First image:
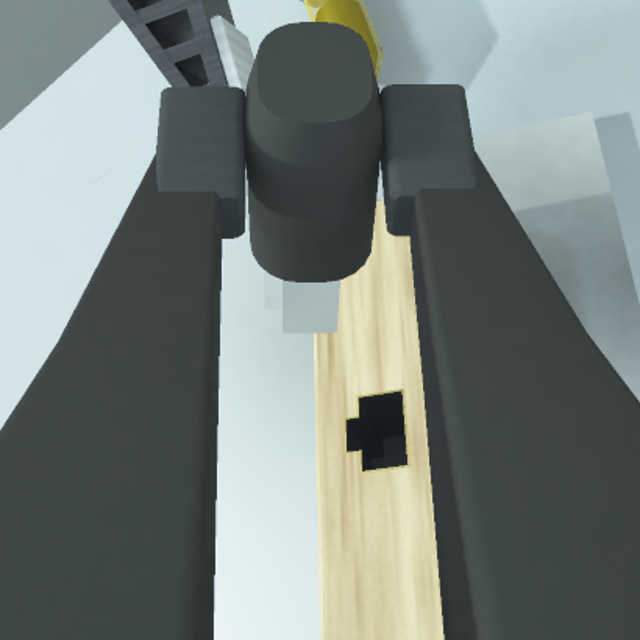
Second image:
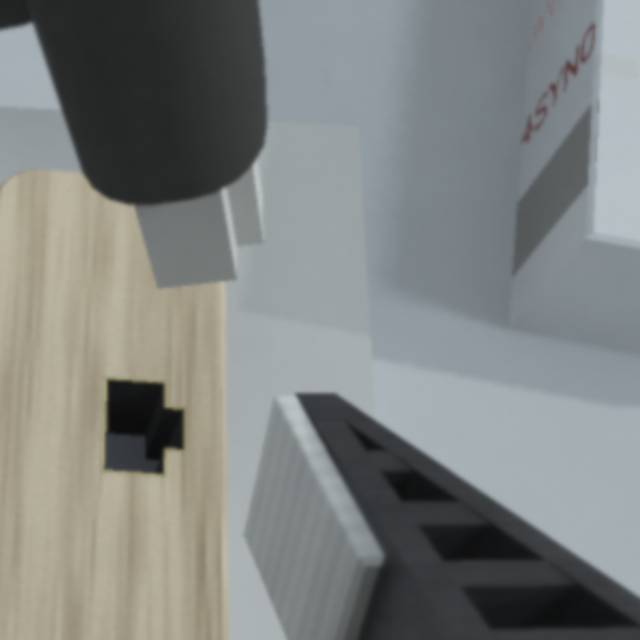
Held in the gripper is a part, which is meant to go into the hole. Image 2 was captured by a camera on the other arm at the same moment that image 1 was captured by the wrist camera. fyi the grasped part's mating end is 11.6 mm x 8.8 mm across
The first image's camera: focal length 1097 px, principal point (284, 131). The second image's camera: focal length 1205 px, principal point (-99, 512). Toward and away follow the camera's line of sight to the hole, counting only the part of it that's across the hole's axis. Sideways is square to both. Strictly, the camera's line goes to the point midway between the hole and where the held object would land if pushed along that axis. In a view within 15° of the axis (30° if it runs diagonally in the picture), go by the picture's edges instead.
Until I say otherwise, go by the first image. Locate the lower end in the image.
(308, 293)
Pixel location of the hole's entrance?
(382, 430)
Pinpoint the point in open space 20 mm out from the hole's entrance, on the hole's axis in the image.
(345, 369)
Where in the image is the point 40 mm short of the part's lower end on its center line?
(314, 71)
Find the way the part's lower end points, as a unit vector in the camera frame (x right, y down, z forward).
[0.00, 0.65, 0.76]
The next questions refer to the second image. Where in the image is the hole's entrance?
(135, 426)
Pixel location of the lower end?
(196, 228)
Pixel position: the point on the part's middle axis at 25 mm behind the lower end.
(151, 18)
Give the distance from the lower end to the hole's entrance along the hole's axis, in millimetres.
39.6 mm
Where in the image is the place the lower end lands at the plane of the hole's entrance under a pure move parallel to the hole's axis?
(127, 427)
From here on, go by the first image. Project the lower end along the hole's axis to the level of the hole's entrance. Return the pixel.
(387, 427)
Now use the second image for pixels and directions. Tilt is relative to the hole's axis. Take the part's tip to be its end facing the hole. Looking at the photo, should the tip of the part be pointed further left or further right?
It should be pointed further left.
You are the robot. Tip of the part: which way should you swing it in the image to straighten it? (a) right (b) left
b
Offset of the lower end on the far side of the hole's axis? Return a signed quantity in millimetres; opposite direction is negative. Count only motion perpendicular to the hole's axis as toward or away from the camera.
-0.5
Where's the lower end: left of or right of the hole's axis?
Left
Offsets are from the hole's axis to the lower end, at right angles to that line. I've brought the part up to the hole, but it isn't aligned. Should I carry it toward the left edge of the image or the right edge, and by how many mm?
The right edge, 0.7 mm
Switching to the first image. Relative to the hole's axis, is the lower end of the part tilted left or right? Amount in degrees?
Left, 17 deg
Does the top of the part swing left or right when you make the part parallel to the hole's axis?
Left
